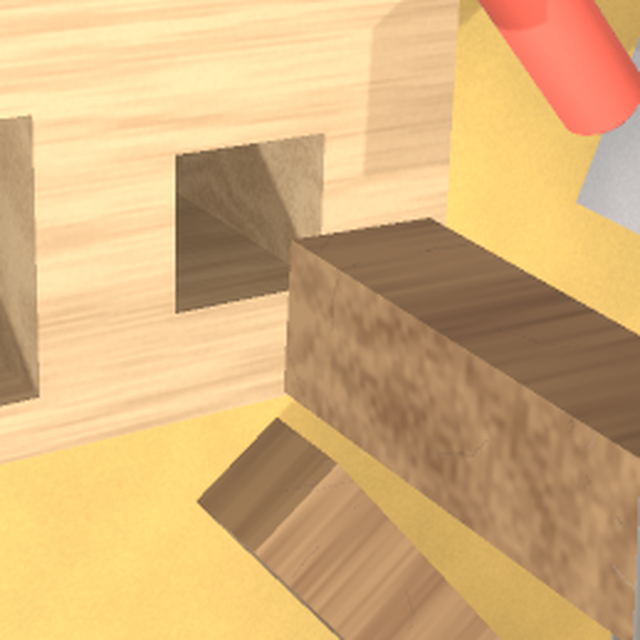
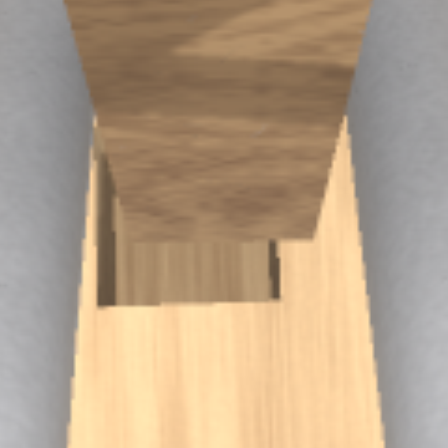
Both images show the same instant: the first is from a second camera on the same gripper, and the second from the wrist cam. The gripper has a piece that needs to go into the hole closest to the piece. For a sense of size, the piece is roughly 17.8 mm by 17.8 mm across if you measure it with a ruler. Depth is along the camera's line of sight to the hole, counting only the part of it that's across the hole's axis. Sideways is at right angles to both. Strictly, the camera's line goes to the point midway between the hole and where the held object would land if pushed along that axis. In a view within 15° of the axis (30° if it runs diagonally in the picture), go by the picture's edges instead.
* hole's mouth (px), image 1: [250, 222]
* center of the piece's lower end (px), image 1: [357, 303]
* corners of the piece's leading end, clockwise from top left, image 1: [291, 239], [429, 217], [418, 362], [283, 391]
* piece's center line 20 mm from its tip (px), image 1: [462, 371]
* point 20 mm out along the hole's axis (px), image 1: [344, 281]
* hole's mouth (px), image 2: [185, 211]
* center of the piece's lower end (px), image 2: [220, 150]
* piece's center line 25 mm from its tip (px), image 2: [219, 99]
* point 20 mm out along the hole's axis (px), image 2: [182, 179]
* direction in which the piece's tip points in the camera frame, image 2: [0.03, 0.35, 0.94]
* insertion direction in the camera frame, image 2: [0.03, 0.35, 0.94]
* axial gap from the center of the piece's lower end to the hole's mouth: 18.2 mm
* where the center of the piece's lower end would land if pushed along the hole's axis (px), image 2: [221, 181]
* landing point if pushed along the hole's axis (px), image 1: [273, 249]
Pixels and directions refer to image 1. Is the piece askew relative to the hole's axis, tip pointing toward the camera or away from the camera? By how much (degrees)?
0°
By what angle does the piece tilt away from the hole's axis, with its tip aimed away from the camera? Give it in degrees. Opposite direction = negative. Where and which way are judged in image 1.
0
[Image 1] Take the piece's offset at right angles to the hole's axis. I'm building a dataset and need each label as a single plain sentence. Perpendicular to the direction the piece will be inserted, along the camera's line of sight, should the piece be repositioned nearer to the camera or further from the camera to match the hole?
It should be repositioned nearer to the camera.
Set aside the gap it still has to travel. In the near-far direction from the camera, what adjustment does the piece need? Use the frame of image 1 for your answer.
Move it nearer the camera.
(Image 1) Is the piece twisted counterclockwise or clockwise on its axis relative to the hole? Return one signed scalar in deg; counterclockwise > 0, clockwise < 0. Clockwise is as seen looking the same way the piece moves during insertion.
-1
